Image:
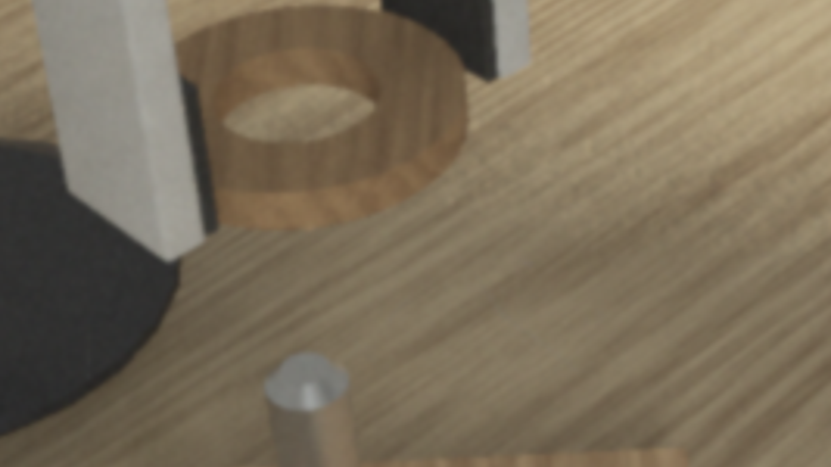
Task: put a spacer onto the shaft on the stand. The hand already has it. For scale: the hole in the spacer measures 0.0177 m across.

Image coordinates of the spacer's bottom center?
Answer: (301, 131)
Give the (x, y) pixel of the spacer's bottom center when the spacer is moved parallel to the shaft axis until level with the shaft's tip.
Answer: (333, 388)
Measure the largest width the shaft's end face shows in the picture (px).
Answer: 50
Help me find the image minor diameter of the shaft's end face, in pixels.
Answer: 32
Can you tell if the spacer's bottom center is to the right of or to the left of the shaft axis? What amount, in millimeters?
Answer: 3.0 mm right
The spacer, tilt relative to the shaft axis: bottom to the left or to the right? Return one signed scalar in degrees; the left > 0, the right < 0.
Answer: 0.5
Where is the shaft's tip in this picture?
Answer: (304, 368)
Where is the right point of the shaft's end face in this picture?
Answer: (329, 365)
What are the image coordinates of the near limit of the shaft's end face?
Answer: (306, 384)
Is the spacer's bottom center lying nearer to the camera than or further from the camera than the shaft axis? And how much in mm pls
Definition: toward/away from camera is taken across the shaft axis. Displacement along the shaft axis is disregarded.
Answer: 4.2 mm nearer
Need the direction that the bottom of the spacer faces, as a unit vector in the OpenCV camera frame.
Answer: [0.06, 0.80, 0.60]
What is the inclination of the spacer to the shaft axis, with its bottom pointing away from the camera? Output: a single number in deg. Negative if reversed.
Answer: -0.3
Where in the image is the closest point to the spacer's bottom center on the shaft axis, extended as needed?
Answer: (270, 113)
